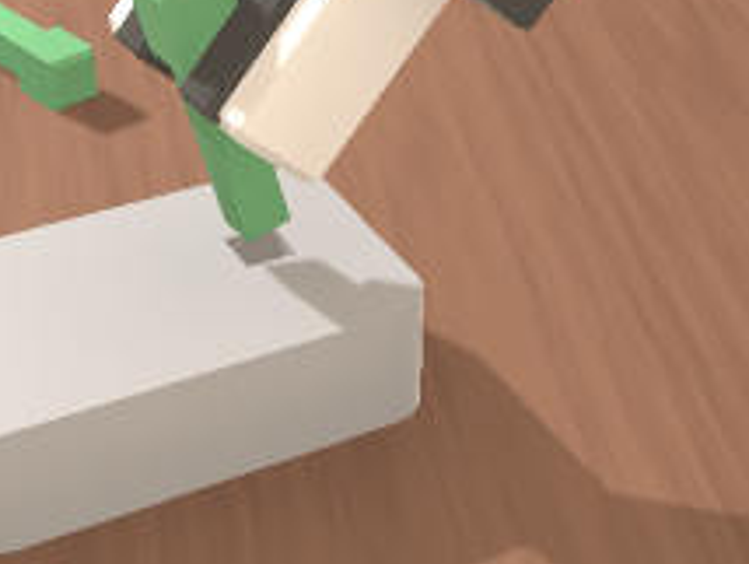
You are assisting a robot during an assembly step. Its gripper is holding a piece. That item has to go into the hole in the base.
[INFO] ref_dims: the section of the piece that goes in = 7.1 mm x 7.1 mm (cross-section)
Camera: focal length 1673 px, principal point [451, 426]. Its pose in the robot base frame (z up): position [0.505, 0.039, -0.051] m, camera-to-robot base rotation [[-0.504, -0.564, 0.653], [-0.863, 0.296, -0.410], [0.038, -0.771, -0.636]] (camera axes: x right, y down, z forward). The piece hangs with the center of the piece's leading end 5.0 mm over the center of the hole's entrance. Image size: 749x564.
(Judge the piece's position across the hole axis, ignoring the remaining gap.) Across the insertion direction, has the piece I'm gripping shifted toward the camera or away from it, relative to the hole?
It has shifted toward the camera.
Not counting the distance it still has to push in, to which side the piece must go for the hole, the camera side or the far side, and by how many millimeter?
To the far side, 1.6 mm.
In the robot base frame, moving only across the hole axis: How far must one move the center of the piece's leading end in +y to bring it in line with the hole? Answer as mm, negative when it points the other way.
-0.9
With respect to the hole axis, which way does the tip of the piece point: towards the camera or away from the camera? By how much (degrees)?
5° away
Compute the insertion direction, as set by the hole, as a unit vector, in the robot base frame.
[0.00, 0.00, -1.00]
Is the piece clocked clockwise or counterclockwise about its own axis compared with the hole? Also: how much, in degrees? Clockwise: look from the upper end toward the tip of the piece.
Unclear from this view: somewhere between 14° clockwise and 17° counterclockwise. A closer look or another angle would help.
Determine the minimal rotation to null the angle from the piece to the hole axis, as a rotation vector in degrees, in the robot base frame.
[14, -1, 0]
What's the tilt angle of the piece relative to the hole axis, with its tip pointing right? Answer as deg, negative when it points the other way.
13
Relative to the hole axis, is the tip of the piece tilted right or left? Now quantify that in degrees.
13° right
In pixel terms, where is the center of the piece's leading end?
[258, 222]
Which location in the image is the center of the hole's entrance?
[261, 245]
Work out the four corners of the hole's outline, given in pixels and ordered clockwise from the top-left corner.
[224, 239], [273, 225], [297, 252], [247, 266]
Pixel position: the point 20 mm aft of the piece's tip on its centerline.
[220, 107]
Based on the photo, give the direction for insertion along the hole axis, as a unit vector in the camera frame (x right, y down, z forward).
[-0.04, 0.77, 0.64]
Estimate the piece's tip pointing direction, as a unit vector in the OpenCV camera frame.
[0.18, 0.68, 0.71]
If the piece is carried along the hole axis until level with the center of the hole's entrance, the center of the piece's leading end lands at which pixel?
[259, 251]
